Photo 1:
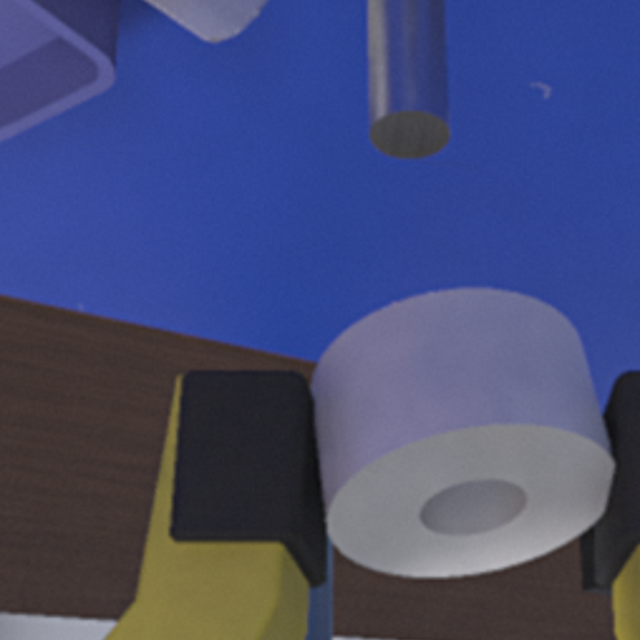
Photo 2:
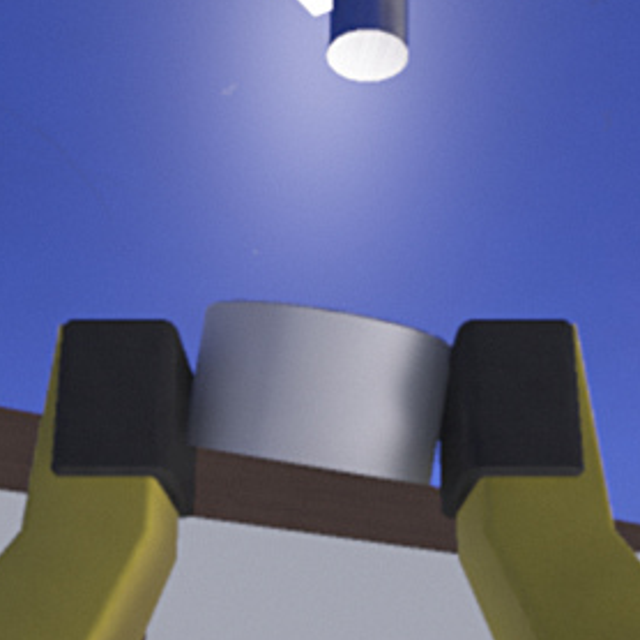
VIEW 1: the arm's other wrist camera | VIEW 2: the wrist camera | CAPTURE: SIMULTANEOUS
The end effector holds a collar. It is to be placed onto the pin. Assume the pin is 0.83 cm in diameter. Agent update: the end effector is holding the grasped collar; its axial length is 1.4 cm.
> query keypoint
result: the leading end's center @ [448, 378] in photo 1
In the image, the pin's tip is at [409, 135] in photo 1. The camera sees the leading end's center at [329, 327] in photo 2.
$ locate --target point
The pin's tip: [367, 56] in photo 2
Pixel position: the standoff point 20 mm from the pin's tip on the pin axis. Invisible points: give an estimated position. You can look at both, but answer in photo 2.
[363, 233]
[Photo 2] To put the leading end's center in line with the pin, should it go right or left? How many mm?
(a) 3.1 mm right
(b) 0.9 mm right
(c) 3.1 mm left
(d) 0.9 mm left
a
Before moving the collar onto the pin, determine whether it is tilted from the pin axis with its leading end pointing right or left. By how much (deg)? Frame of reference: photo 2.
8° right
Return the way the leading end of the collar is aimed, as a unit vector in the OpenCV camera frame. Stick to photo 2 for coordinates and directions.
[0.16, -0.99, 0.04]
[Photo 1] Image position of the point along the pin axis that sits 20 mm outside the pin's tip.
[414, 313]
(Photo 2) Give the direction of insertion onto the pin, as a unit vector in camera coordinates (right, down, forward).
[0.03, -0.96, 0.27]
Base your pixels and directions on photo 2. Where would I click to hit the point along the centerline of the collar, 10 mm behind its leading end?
[313, 427]
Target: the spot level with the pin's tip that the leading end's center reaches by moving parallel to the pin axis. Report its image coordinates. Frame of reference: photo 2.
[337, 77]
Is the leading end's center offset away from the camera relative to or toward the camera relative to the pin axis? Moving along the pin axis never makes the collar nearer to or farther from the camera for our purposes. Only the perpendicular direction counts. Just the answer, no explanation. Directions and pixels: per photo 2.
away
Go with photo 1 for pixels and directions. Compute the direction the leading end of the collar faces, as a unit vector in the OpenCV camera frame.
[-0.16, -0.85, 0.50]
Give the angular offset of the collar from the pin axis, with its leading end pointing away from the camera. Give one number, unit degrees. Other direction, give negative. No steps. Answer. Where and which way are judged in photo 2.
-13
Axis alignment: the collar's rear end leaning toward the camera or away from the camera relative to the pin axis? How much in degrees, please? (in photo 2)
13° away
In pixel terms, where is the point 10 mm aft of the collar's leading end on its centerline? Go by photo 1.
[466, 471]
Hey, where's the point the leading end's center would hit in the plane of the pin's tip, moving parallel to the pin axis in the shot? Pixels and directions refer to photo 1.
[439, 111]
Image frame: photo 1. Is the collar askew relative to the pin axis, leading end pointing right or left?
left
